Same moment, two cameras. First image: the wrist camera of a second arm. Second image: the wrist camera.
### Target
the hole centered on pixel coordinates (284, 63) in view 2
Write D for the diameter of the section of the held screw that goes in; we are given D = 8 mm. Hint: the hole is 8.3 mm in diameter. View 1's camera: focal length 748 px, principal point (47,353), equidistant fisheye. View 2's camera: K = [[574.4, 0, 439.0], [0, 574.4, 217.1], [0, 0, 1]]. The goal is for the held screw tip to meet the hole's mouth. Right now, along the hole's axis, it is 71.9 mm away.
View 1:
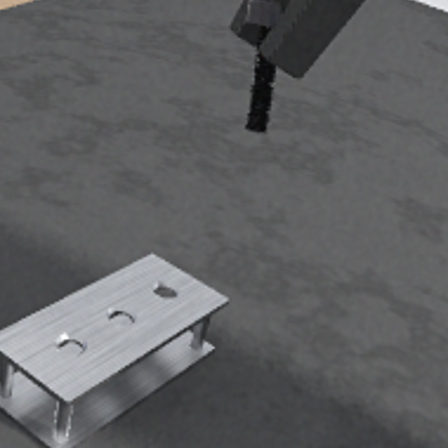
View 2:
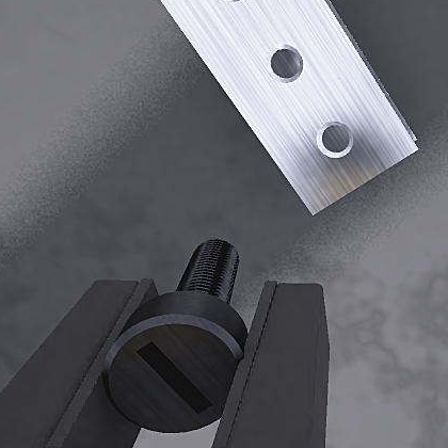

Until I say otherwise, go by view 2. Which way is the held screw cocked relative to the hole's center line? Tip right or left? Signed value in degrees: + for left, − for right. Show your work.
Tip at (216,258)
30 mm back along its center line: (191,332)
If it were straight, that would be at (144,332)
The difference has a component of 45.1 px right
At about 7.8 px/mm, that's 45.1 / 7.8 = 5.8 mm
Its tail end leans asin(5.8 / 30) = 11° that way, so its tip points left
So: 11

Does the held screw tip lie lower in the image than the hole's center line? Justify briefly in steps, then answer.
Tip at (216,258), hole at (284,63)
Gap along the axis ≈ 71.9 mm
Pushed straight in, it lands at (291,181)
Its miss has a component of 118.1 px down in the image
Scale that way ≈ 3.44 px/mm
Offset = 118.1 / 3.44 = 34.3 mm
So: Yes
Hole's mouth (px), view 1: (121,315)
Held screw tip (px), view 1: (256,130)
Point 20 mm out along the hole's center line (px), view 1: (130,268)
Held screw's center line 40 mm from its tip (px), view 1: (272,7)
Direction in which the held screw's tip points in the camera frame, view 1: [-0.06, 0.87, 0.49]
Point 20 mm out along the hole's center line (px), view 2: (268,63)
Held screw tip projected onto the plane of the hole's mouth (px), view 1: (209,310)

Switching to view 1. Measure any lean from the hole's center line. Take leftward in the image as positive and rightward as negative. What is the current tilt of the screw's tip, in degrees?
-4°

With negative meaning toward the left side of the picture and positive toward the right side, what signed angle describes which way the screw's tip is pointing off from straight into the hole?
+4°
